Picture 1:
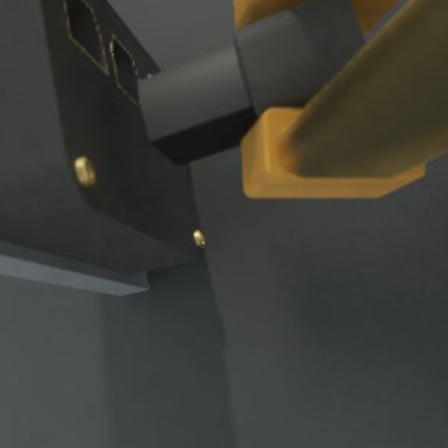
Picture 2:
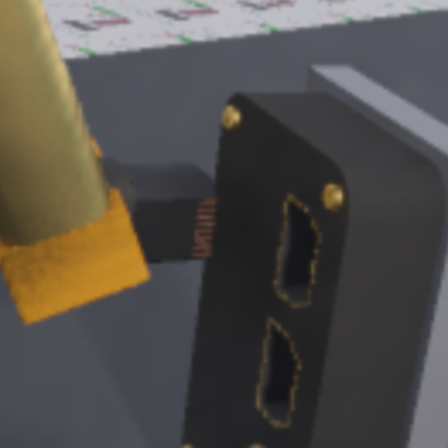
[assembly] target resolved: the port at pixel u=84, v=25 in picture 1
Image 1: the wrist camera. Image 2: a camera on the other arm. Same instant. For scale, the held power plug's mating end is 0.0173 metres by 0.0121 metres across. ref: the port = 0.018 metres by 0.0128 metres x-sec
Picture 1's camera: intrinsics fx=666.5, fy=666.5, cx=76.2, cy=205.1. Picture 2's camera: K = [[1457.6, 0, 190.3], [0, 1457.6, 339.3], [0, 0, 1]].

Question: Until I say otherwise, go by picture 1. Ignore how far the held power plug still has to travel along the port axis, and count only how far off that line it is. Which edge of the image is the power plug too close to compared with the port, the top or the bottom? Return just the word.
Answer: bottom
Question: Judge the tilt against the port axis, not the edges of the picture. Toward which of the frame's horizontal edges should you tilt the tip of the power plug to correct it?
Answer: Toward the top edge
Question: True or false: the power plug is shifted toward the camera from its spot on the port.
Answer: True
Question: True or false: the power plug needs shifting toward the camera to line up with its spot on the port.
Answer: False
